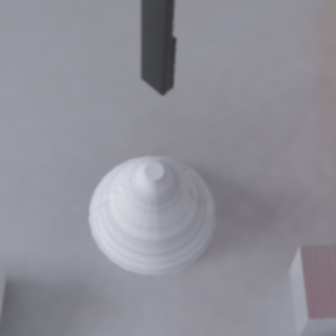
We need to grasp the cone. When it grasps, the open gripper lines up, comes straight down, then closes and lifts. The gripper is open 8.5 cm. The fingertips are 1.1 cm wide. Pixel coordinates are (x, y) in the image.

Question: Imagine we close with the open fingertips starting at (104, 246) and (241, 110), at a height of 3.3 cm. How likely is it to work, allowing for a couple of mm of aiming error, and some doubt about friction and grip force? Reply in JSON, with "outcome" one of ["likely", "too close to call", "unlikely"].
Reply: {"outcome": "too close to call"}
